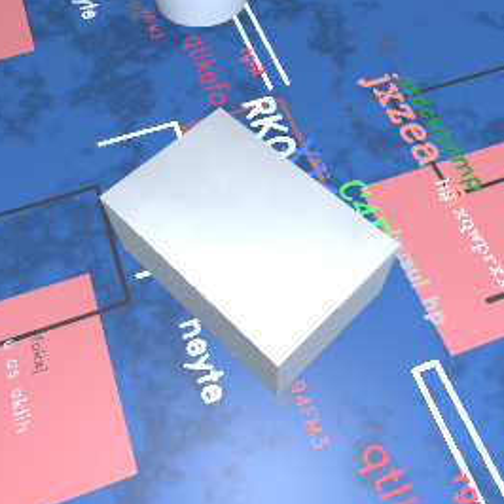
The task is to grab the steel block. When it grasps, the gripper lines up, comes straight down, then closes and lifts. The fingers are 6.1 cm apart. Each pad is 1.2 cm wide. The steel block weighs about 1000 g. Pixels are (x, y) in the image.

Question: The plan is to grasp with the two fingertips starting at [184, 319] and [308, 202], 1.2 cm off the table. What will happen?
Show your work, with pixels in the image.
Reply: Way in: clear.
The fingers overlap it by 2.0 cm from their tips.
Width at the pads: 5.2 cm
Once gripped, the pads press on it head-on.
Weight: about 1000 g
Center of mass: [247, 246], 0.2 cm horizontally from the middle of where it's gripped
The pads can hold that.
Answer: It's held firmly, and lifts cleanly.
